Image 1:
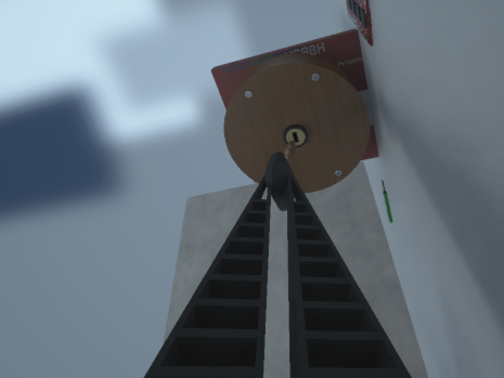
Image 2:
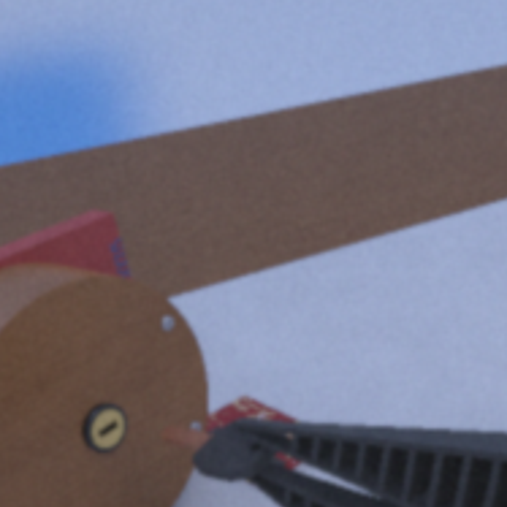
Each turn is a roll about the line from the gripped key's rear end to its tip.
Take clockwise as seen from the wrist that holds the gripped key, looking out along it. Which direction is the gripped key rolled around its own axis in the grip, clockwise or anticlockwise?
Anticlockwise
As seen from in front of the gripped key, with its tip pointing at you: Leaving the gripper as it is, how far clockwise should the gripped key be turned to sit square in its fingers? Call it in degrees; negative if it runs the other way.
-28
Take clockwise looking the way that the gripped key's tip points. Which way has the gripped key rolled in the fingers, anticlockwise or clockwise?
Anticlockwise
